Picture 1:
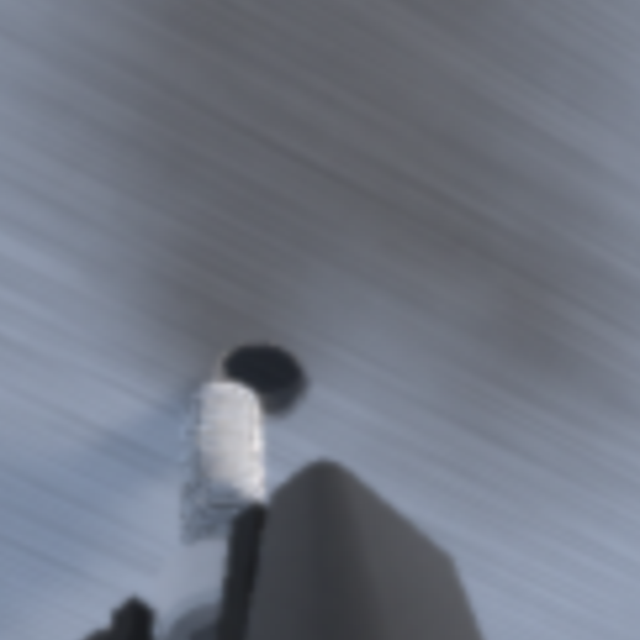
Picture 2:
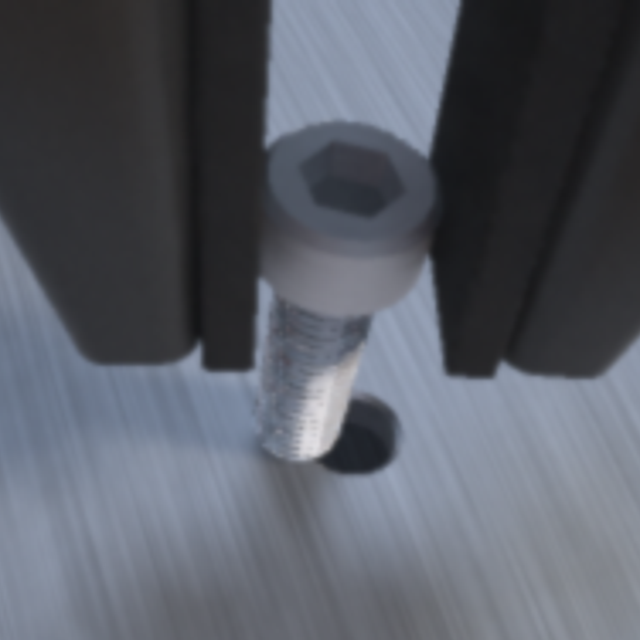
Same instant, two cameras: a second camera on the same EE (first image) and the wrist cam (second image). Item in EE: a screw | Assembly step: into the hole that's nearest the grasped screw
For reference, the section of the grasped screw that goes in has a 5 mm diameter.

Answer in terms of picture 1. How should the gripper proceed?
Tilt the screw's rear end 6° left, pivoting on its leading end. Move the screw 2.1 mm right and 2.4 mm toward the camera. Then push it straight in.
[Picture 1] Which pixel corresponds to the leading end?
(222, 412)
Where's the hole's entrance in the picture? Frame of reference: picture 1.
(260, 382)
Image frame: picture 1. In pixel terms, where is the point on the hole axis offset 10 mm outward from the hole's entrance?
(247, 477)
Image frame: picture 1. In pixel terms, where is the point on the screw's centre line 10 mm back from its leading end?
(223, 512)
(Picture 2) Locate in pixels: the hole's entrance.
(350, 431)
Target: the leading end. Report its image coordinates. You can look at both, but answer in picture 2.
(295, 424)
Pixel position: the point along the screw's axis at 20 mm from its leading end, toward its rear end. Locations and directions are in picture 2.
(346, 202)
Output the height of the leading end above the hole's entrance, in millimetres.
0.4 mm
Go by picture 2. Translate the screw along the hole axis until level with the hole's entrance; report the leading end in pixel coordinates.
(295, 427)
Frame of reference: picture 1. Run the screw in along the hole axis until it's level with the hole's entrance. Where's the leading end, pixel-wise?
(223, 409)
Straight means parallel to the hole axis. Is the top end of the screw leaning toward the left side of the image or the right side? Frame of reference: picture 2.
Right side
